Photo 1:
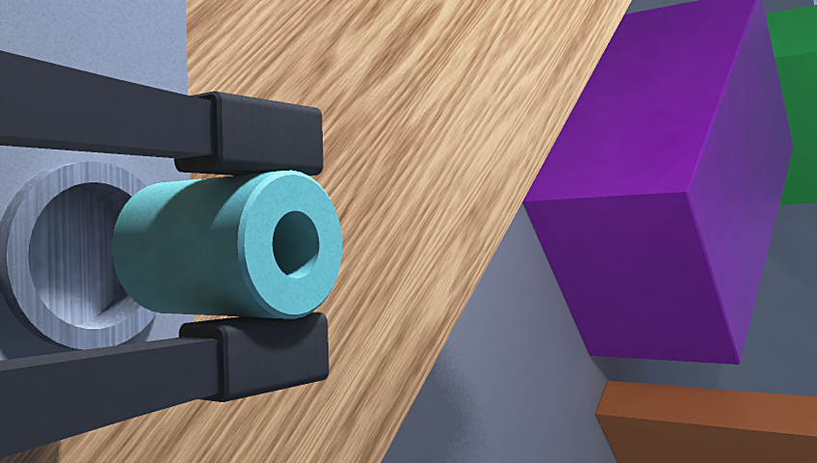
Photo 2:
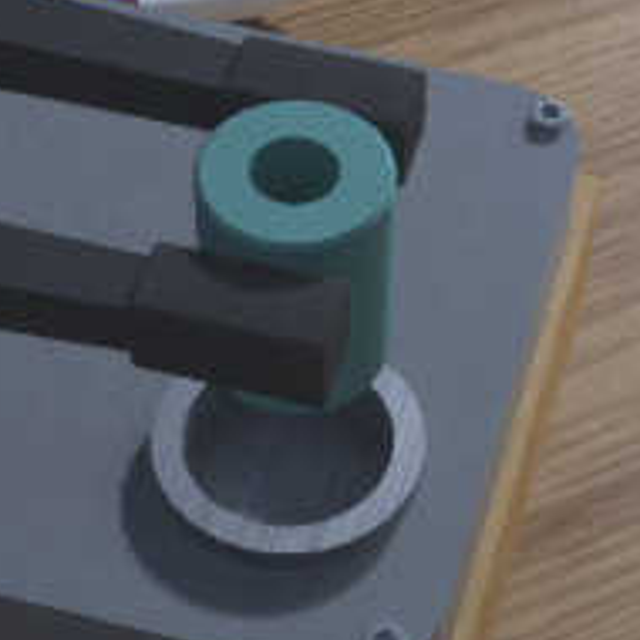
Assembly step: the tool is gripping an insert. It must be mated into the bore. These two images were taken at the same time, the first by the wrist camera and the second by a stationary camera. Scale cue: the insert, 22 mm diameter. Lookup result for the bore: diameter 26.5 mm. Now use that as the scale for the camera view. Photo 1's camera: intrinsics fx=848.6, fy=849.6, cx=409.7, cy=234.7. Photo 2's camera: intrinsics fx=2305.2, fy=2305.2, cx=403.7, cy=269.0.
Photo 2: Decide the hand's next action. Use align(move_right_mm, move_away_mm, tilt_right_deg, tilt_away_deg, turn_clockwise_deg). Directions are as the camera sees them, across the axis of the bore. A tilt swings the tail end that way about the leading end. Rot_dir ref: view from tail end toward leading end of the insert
align(-1.1, -0.6, 0, 0, 0)
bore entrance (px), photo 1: [98, 255]
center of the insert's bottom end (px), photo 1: [168, 247]
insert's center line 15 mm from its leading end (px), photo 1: [229, 246]
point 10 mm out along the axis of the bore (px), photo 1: [132, 254]
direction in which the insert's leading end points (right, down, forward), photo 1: [-0.81, 0.03, 0.59]
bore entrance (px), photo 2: [288, 437]
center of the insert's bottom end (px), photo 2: [296, 338]
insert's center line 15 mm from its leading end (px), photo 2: [295, 257]
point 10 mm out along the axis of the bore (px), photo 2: [287, 388]
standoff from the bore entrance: 18.9 mm
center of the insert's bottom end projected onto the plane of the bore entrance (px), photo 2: [297, 433]
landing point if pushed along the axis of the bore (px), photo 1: [102, 250]
